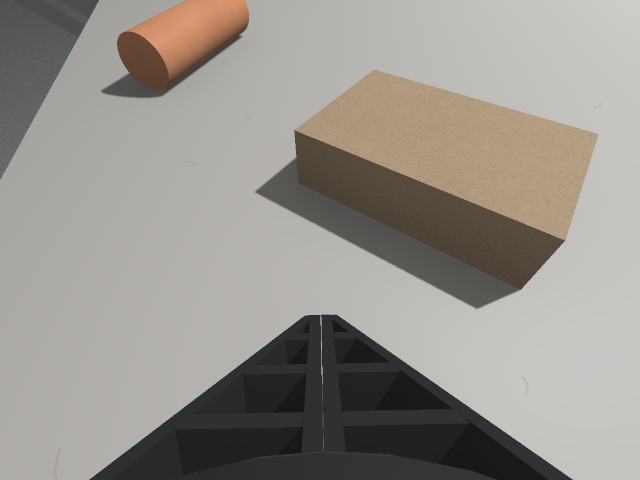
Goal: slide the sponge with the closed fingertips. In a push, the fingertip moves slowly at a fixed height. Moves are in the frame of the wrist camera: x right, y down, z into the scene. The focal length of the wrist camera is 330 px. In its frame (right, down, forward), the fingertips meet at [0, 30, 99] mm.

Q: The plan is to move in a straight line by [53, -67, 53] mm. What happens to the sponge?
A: It slides along with almost no turn.
